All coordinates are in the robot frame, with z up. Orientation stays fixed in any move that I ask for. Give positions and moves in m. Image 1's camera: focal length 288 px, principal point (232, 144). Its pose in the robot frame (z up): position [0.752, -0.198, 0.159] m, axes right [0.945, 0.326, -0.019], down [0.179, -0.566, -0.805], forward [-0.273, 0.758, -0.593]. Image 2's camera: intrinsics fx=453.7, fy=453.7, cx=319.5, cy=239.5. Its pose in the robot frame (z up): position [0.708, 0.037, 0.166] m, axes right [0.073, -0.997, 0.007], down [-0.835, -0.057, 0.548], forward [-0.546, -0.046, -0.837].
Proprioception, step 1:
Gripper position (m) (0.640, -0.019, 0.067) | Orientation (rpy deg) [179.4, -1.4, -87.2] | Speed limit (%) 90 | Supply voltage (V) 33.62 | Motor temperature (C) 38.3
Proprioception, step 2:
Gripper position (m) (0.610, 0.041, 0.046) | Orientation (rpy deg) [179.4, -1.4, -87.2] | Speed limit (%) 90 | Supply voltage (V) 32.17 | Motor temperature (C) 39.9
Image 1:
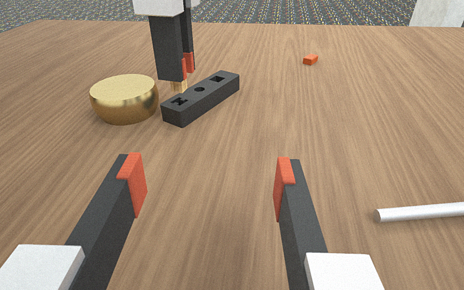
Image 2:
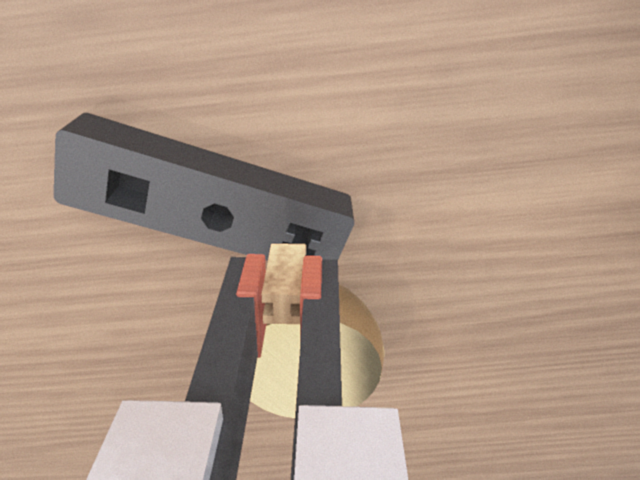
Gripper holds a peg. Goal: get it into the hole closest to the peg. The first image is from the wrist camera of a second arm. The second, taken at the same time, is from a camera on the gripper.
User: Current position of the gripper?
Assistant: (0.610, 0.041, 0.046)
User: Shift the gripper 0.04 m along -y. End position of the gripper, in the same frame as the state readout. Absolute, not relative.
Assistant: (0.610, 0.001, 0.046)
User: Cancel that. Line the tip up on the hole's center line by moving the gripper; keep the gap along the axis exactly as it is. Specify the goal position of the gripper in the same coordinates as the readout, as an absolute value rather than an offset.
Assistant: (0.611, 0.037, 0.046)
